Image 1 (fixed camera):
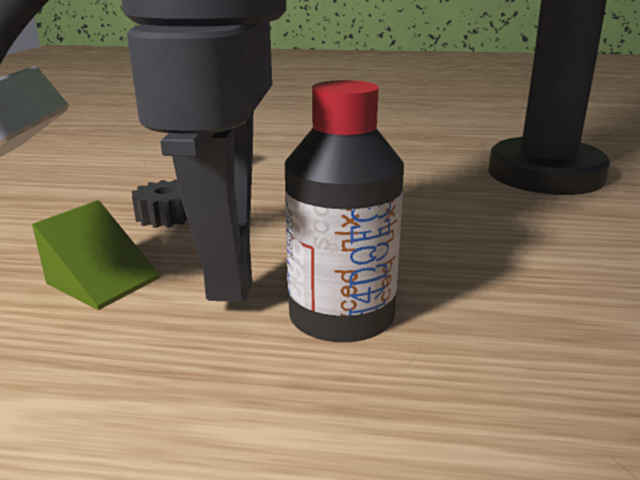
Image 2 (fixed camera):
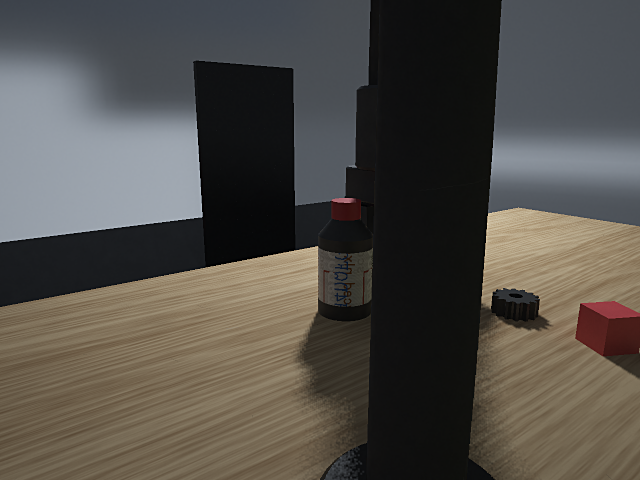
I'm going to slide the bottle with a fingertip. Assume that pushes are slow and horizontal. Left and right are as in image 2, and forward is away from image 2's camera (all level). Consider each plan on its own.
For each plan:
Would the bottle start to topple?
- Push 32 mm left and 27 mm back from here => No.
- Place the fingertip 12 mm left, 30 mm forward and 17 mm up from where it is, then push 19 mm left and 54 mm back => No.
